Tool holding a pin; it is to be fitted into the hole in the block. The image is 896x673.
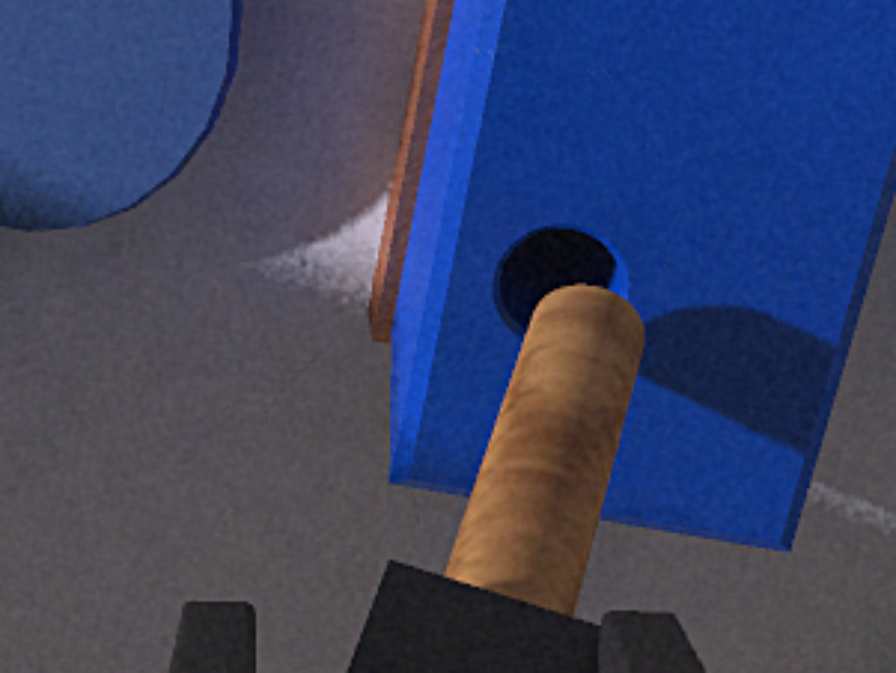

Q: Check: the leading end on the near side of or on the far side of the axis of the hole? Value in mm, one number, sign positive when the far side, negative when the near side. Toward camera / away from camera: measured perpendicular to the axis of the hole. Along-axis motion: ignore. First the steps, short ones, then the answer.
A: Leading end at (587, 331), hole at (560, 287)
Gap along the axis ≈ 6.0 mm
Pushed straight in, it lands at (582, 308)
Its miss has a component of 25.5 px to the far side
Scale that way ≈ 9.5 px/mm
Offset = 25.5 / 9.5 = 2.7 mm
Final answer: +2.7
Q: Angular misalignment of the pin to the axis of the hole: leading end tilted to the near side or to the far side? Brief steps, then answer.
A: Leading end at (587, 331)
30 mm back along its center line: (527, 532)
If it were straight, that would be at (618, 471)
The difference has a component of 53.3 px to the far side
At about 10.86 px/mm, that's 53.3 / 10.86 = 4.9 mm
Its back end leans asin(4.9 / 30) = 9° that way, so its leading end points to the near side
Final answer: near side
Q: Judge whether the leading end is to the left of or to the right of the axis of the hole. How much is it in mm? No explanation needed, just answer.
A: right, 1.6 mm
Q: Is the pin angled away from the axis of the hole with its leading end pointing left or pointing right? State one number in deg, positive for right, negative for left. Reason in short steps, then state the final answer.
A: Leading end at (587, 331)
30 mm back along its center line: (527, 532)
If it were straight, that would be at (618, 471)
The difference has a component of 102.8 px left
At about 12.39 px/mm, that's 102.8 / 12.39 = 8.3 mm
Its back end leans asin(8.3 / 30) = 16° that way, so its leading end points right
Final answer: +16
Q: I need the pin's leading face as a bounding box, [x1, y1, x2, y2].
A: [531, 285, 644, 377]
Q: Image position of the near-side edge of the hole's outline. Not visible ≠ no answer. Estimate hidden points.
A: (548, 232)
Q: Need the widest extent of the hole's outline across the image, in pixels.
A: 121 px
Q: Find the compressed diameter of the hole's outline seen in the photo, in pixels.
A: 109 px
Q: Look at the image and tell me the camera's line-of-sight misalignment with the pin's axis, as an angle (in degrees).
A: 36 deg
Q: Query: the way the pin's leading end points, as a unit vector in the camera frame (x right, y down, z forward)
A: [0.36, -0.55, 0.75]
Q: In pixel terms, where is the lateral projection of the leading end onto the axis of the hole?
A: (564, 309)
